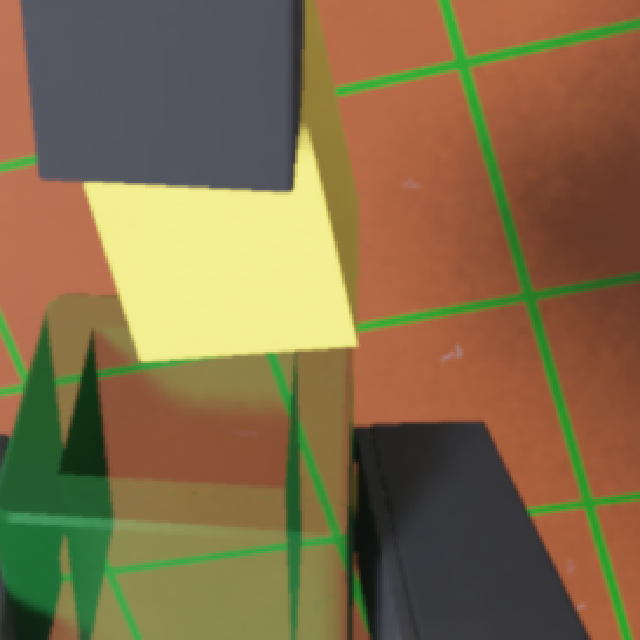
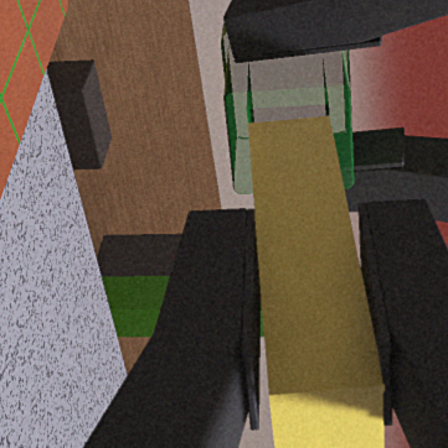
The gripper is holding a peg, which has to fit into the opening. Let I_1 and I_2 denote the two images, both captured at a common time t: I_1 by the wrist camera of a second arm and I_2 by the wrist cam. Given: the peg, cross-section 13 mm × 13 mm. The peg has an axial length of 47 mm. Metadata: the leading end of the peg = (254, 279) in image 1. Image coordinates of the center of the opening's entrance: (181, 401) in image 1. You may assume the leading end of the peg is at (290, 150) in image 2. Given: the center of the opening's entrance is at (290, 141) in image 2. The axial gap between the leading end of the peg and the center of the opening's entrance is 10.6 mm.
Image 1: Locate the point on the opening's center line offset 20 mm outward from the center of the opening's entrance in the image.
(162, 151)
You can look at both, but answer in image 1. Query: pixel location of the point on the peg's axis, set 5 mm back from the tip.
(237, 217)
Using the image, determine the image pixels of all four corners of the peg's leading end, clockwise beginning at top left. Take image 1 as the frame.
(164, 221), (359, 202), (357, 345), (141, 361)
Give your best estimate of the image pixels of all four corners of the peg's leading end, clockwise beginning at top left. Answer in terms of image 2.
(247, 123), (329, 115), (331, 175), (254, 182)
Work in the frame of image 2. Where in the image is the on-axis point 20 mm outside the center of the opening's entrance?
(293, 212)
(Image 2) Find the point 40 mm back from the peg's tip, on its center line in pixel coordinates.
(320, 369)
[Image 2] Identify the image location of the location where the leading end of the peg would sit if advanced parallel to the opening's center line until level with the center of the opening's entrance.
(289, 116)
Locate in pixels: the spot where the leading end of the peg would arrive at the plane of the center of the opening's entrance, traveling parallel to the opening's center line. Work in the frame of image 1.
(260, 406)
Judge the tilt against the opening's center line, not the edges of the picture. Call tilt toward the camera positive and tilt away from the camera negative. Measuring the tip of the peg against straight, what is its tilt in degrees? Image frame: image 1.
-2°
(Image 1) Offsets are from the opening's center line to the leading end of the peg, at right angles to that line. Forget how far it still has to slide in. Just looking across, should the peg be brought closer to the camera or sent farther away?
farther away
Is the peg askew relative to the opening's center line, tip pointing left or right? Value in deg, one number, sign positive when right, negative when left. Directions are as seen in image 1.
9
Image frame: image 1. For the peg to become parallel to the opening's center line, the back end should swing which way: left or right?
right
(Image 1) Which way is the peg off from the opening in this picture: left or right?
right
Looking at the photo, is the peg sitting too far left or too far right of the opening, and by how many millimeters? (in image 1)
Too far right, 5 mm
